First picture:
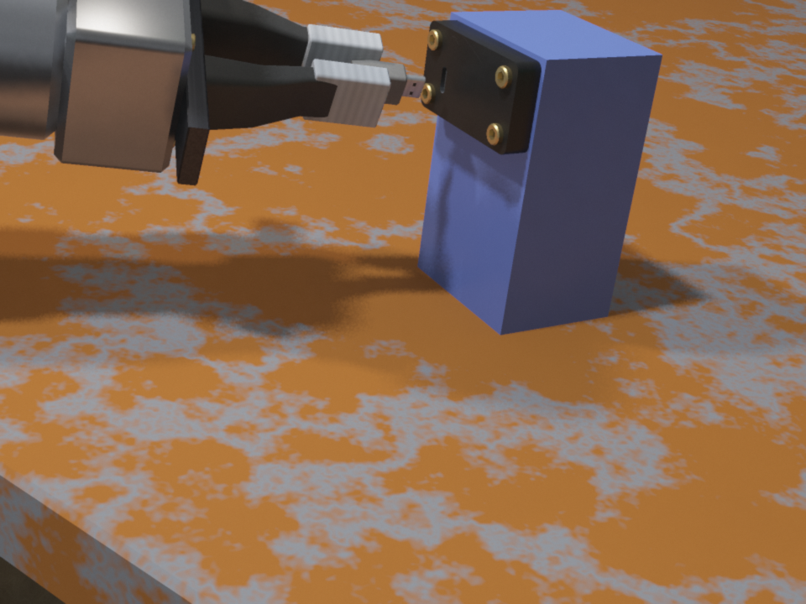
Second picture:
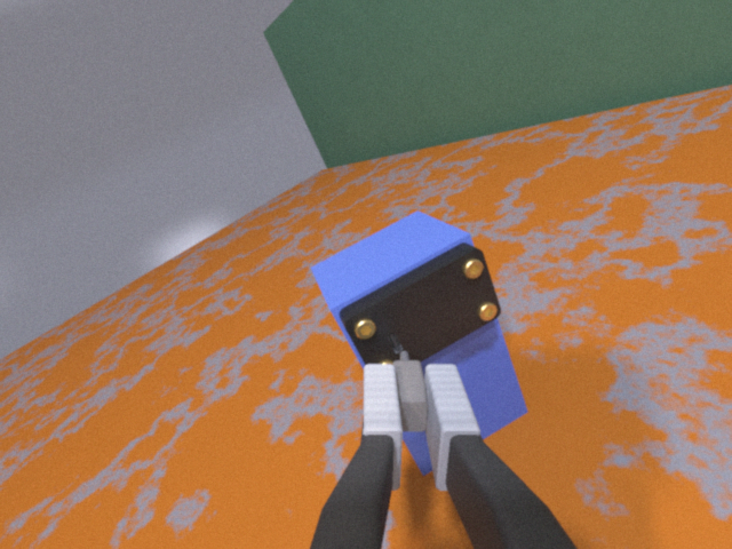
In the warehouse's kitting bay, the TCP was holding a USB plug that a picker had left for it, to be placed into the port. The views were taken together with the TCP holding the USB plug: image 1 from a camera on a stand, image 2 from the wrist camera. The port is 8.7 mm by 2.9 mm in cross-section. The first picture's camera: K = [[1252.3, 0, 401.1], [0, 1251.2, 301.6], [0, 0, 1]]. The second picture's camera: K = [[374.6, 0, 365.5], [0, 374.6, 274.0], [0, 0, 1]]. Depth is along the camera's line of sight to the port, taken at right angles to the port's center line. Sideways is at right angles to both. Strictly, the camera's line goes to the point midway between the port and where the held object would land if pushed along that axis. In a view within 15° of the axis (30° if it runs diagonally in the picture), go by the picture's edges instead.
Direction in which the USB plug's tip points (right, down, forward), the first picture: [0.95, 0.07, 0.30]
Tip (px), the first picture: (422, 87)
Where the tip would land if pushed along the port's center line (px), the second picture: (395, 350)
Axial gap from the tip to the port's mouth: 7.2 mm
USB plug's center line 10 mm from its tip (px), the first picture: (392, 83)
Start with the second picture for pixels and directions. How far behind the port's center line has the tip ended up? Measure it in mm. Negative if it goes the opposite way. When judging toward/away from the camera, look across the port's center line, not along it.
2.4
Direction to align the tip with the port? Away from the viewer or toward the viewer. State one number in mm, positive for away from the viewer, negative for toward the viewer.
-2.4
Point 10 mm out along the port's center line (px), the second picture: (406, 359)
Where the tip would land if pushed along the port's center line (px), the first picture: (441, 86)
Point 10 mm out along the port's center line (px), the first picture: (416, 81)
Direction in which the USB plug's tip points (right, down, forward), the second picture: [0.00, -0.37, 0.93]
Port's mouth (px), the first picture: (443, 79)
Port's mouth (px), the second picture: (395, 343)
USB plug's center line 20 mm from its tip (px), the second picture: (410, 405)
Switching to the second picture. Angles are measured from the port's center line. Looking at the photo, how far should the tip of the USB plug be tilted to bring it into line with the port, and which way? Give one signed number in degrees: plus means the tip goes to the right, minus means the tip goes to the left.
-15°
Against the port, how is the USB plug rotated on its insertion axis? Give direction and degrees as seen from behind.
Clockwise 24°
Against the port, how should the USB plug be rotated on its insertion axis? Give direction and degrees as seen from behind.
Anticlockwise 24°
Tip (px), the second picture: (403, 361)
